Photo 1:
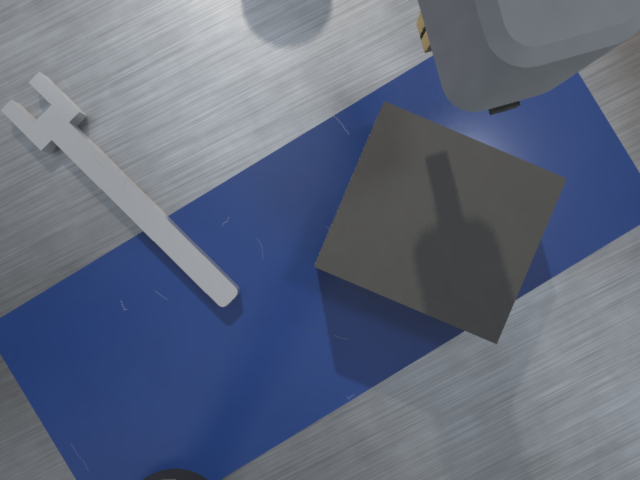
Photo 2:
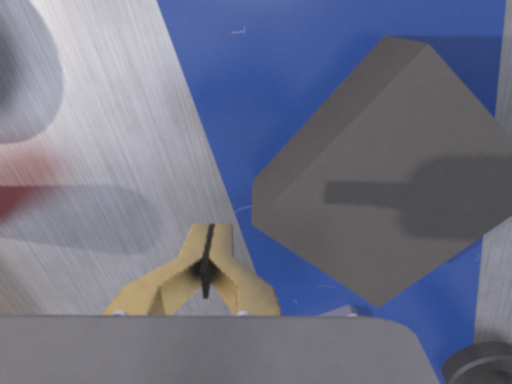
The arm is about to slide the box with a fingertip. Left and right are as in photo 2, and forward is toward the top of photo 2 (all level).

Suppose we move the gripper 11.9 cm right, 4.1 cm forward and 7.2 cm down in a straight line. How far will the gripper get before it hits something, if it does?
About 10.0 cm
